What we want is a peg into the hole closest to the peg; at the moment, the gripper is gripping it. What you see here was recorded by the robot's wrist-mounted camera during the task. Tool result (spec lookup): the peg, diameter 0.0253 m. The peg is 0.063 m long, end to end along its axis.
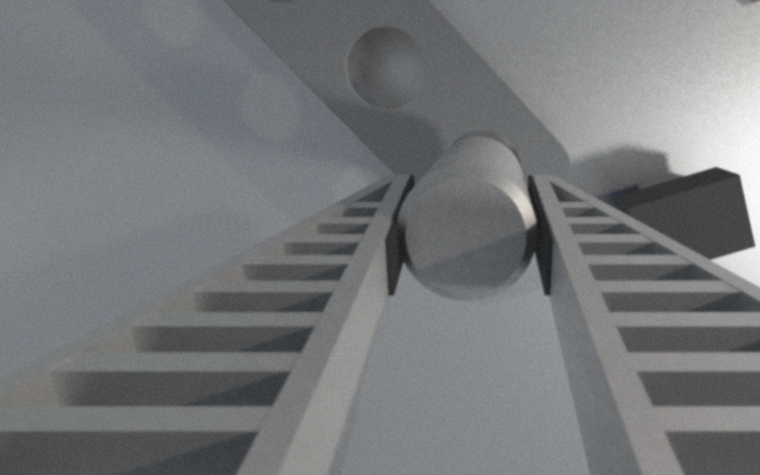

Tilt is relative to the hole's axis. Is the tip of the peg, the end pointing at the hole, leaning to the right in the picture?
Yes
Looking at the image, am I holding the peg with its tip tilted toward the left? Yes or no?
No
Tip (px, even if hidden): [478, 180]
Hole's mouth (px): [481, 169]
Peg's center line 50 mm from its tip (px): [469, 220]
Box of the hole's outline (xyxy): [442, 130, 520, 207]
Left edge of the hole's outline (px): [442, 169]
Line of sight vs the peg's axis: 9 deg
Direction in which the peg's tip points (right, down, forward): [0.04, -0.20, 0.98]
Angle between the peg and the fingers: 8 deg
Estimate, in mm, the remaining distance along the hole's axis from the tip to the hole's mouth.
Hard to tell when looking along the axis: probably 9 to 29 mm. A side view would settle it.
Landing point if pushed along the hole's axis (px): [478, 169]
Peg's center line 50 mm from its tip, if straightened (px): [478, 221]
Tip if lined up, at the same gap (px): [482, 181]
